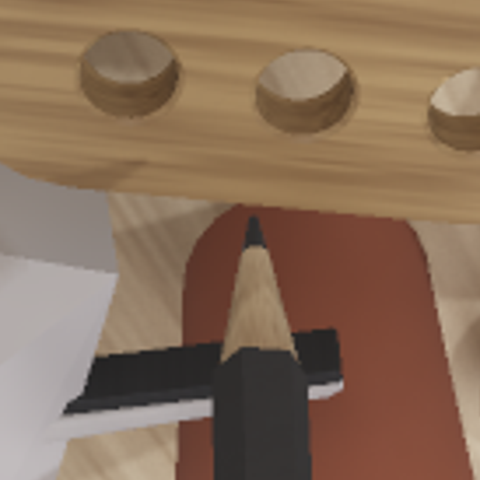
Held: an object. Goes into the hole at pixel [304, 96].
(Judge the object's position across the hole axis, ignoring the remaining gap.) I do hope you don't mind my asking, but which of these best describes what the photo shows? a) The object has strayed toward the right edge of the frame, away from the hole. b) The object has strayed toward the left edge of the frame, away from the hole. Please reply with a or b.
b
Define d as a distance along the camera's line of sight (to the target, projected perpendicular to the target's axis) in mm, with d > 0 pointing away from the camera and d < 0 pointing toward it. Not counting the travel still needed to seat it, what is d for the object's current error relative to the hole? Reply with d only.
4.1
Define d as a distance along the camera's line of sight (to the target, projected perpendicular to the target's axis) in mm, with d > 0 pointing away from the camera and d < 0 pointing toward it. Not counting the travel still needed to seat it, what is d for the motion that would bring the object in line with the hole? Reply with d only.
-4.1
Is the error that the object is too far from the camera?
Yes
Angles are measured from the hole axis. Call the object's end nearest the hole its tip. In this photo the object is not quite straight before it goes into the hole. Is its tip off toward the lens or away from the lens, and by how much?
Toward the lens, 9.7°
